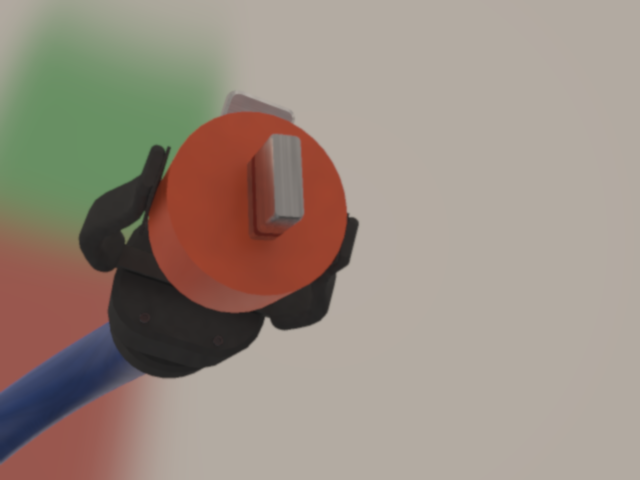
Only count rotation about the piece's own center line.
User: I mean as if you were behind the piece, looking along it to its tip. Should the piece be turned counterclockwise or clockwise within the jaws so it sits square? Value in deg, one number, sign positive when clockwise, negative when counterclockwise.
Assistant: -18
